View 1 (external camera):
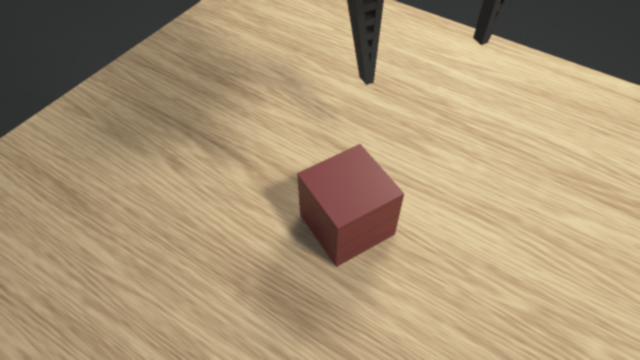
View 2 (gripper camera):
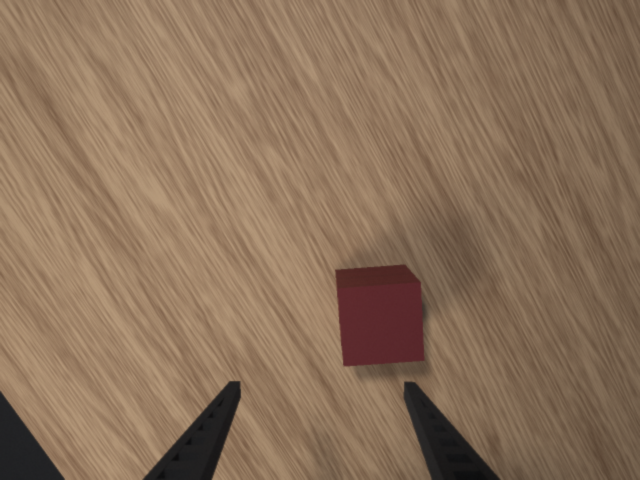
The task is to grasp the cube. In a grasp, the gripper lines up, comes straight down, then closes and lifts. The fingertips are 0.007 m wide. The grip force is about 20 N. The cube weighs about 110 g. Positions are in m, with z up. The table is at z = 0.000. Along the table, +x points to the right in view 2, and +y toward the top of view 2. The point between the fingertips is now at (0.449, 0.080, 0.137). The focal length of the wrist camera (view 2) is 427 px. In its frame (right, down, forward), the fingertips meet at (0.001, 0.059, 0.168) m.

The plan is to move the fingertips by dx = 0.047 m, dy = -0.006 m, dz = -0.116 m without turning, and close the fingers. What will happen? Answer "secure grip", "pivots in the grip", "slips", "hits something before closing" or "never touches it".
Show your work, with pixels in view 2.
Open fingertips: (345, 310) and (442, 310)
Their height above the table: 0.022 m
Way in: a finger hits the cube at (340, 319).
Answer: hits something before closing

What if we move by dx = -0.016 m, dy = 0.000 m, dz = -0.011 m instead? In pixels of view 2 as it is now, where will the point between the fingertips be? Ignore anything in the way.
(283, 376)

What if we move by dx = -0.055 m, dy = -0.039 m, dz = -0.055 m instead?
(219, 405)

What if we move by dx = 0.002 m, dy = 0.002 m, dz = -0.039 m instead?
(325, 344)

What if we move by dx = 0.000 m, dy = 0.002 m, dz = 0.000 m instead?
(322, 385)

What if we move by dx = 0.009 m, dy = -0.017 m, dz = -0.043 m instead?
(340, 377)

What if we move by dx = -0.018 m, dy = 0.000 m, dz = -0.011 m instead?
(279, 376)
